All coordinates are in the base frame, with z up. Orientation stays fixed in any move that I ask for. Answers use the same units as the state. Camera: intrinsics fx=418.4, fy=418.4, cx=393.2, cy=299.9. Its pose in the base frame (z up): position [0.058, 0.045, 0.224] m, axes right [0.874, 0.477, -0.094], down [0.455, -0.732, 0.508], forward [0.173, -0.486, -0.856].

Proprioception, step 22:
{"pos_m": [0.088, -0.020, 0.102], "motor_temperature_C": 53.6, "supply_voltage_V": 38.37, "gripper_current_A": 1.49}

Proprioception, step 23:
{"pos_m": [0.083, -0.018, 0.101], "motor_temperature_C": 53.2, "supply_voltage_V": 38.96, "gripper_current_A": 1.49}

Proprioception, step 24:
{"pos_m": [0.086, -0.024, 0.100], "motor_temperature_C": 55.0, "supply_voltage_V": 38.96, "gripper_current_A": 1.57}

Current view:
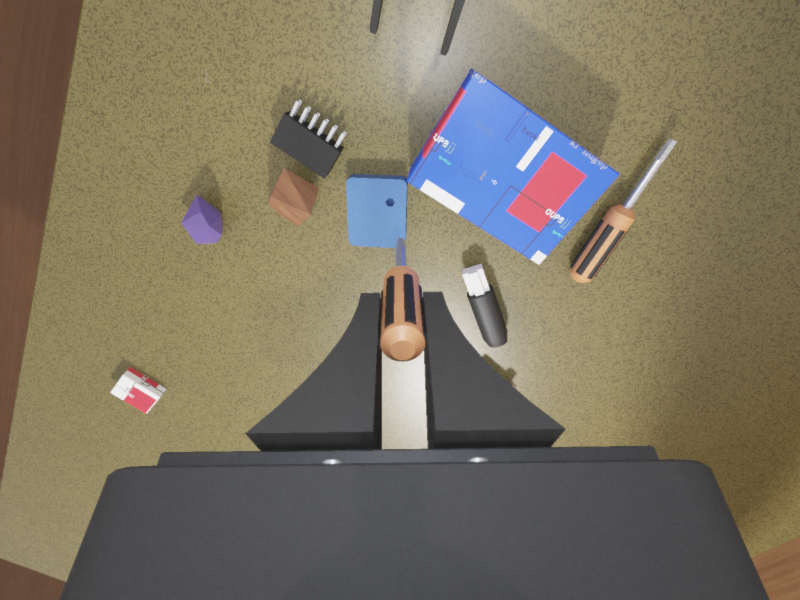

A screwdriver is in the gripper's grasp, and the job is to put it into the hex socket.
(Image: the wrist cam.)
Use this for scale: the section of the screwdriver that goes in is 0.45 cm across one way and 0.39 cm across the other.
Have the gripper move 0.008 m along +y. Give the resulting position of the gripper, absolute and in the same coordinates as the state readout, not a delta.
[0.086, -0.016, 0.100]
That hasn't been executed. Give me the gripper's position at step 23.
[0.083, -0.018, 0.101]
